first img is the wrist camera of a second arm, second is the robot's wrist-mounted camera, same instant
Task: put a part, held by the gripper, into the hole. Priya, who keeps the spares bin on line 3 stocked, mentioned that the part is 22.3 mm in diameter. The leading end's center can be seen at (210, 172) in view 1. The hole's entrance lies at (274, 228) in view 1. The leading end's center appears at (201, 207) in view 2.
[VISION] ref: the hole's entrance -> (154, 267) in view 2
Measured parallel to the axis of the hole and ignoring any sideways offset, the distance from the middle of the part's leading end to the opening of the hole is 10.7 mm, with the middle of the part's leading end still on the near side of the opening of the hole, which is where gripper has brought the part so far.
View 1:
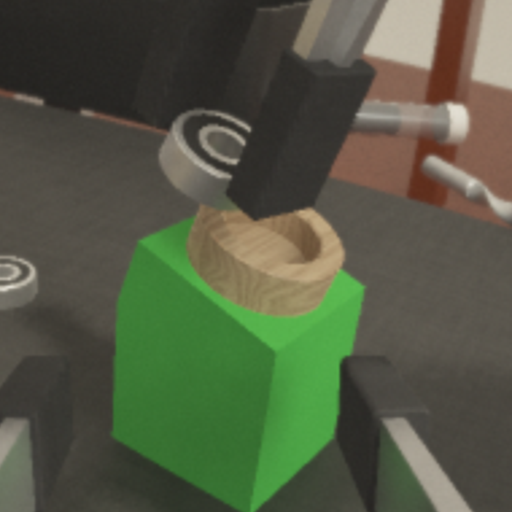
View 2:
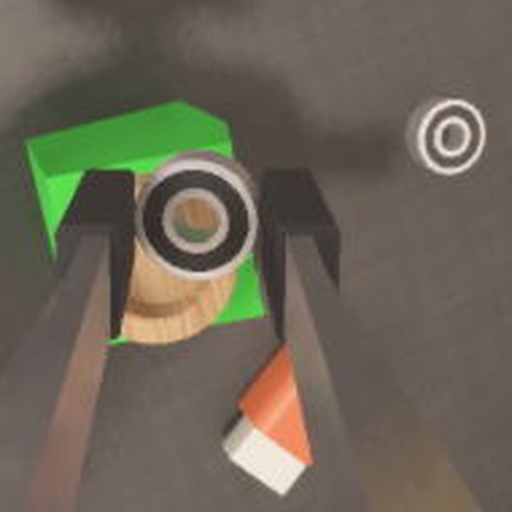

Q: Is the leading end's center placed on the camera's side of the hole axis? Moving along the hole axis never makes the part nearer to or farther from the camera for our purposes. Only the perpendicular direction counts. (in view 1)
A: Yes

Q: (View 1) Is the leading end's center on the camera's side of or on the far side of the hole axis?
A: Camera's side

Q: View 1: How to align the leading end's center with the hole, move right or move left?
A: Right

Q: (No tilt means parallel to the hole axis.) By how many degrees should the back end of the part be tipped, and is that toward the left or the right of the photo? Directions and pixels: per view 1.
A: 7°, toward the left.

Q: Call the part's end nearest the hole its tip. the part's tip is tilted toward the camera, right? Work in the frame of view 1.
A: no

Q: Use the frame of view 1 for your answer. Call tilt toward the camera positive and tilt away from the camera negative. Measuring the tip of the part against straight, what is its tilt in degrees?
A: -5°

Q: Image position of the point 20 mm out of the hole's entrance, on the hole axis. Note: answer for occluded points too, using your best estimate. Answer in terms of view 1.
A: (309, 153)

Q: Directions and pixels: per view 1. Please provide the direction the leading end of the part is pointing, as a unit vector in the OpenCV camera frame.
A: [-0.40, 0.64, 0.65]

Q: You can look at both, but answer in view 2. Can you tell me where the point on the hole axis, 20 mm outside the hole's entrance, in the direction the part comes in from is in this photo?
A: (148, 310)

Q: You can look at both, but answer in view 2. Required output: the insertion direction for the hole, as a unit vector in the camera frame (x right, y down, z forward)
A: [0.00, -0.19, 0.98]

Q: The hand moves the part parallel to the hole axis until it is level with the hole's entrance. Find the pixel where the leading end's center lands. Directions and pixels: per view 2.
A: (201, 190)

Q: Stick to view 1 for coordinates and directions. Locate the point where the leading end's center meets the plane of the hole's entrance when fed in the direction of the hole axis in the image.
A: (194, 213)

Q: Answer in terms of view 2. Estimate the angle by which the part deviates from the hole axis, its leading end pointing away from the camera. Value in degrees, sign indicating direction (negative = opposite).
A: -1
